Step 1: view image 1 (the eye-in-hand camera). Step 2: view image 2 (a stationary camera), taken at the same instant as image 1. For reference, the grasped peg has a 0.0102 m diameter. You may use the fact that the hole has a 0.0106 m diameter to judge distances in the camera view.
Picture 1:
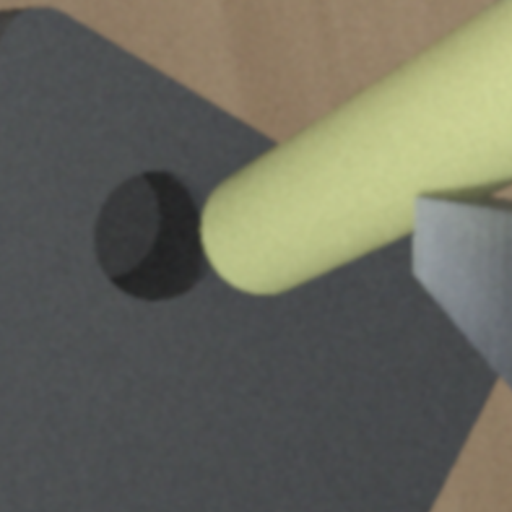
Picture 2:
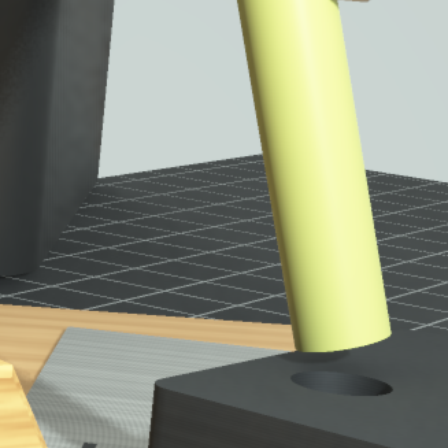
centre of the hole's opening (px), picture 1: [157, 235]
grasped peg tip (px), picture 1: [262, 231]
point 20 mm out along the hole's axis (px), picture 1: [239, 260]
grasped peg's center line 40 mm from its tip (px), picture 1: [474, 112]
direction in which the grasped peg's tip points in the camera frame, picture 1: [-0.37, 0.27, 0.89]
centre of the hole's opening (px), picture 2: [341, 383]
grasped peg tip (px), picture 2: [342, 340]
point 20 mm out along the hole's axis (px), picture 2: [363, 192]
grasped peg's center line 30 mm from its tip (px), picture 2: [297, 61]
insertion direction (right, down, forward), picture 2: [-0.08, 0.97, 0.21]
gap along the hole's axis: 2.9 mm
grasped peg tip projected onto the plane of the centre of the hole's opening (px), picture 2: [339, 367]
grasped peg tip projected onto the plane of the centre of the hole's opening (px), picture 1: [250, 228]
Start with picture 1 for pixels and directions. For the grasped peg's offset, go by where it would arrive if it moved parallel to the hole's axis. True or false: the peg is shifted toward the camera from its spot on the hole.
False
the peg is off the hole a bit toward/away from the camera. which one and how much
away, 7.5 mm
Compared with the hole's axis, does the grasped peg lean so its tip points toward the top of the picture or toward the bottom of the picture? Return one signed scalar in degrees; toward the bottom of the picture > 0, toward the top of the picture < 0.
+15
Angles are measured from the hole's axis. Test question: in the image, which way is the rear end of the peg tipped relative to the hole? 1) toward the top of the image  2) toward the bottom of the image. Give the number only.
1
